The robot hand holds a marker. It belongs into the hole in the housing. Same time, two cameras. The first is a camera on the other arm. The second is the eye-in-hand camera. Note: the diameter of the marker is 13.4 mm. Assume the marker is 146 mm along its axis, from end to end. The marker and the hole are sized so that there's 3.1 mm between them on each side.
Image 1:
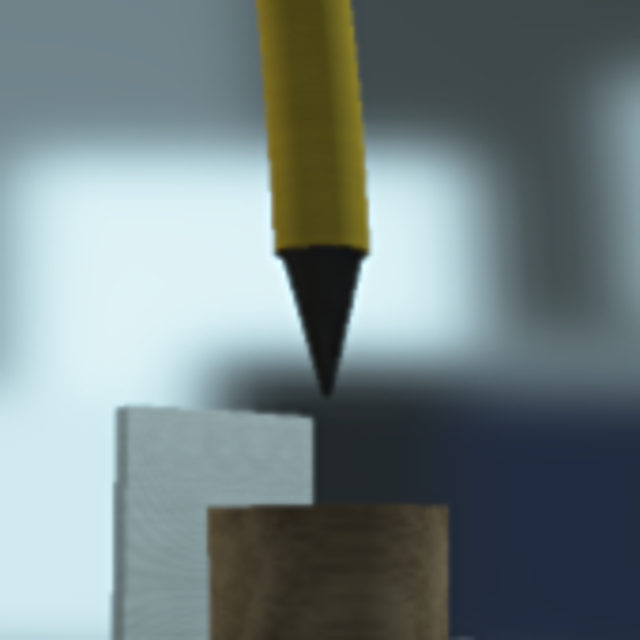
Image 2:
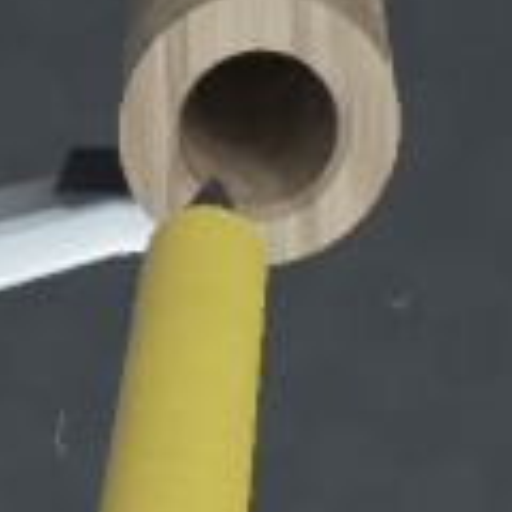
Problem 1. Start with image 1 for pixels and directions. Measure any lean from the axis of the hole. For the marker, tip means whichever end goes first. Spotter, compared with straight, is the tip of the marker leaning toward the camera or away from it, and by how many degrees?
Away from the camera, 3°

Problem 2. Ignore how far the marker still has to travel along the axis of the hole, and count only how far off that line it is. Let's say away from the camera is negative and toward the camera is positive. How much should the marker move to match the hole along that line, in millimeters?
-5.2 mm

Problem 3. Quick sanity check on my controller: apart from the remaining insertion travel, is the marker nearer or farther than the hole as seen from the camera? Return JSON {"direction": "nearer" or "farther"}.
{"direction": "nearer"}
